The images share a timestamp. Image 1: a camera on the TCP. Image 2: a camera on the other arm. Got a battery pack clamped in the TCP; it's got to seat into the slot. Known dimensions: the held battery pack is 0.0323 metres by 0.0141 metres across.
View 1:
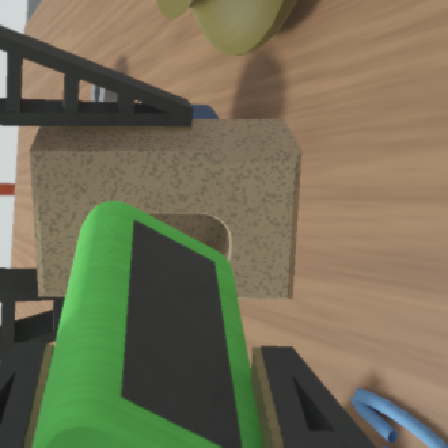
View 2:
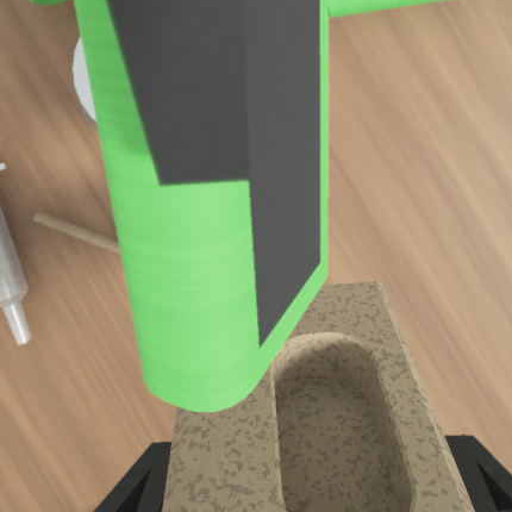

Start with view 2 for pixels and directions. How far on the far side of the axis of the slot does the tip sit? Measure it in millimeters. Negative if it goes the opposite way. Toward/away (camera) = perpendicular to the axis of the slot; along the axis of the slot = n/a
-0.8
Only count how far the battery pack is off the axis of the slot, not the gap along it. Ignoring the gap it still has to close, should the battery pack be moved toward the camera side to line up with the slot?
No
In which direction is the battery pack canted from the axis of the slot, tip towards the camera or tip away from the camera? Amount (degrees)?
Away, 1°
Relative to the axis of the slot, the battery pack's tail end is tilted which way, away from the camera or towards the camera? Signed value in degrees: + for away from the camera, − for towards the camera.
-1
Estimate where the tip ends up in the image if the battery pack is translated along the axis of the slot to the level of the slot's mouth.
(254, 424)
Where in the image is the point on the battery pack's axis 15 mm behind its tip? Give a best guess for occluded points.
(239, 220)
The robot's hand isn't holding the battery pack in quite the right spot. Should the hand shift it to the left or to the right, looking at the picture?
It should shift it to the right.
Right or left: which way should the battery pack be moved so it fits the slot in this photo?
right
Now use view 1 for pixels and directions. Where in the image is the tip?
(156, 252)
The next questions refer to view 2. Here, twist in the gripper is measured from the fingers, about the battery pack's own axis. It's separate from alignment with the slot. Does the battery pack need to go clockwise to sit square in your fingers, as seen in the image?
No
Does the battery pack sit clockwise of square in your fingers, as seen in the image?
Yes
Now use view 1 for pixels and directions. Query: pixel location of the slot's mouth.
(155, 246)
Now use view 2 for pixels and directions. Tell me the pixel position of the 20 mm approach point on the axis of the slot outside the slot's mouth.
(334, 309)
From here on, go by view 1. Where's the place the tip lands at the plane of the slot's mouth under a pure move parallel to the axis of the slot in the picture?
(155, 202)
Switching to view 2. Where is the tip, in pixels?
(246, 317)
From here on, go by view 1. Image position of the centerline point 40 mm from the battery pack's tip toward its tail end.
(155, 422)
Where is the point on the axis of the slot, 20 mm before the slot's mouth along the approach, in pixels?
(156, 302)
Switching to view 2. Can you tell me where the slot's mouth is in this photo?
(333, 417)
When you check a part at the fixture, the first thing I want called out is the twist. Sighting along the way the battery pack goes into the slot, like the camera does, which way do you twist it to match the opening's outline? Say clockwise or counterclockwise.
counterclockwise
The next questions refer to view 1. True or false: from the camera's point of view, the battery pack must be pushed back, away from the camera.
True
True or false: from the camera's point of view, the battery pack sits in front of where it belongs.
True
